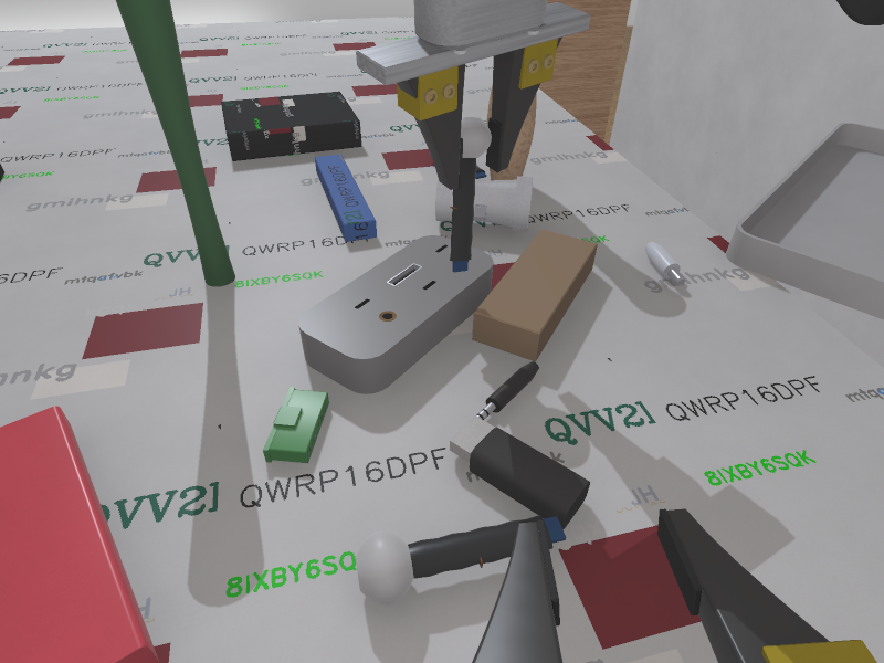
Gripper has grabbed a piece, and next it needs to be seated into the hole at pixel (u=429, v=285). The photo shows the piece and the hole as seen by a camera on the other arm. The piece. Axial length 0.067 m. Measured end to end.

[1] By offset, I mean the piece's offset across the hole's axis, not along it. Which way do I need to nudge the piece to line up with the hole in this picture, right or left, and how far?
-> Left, 14 mm
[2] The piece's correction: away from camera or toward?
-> Away from the camera.
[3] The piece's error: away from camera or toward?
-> Toward the camera.
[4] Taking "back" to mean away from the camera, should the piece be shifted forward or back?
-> back
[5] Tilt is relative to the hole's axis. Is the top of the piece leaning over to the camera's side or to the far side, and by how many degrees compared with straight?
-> To the far side, 21 degrees.
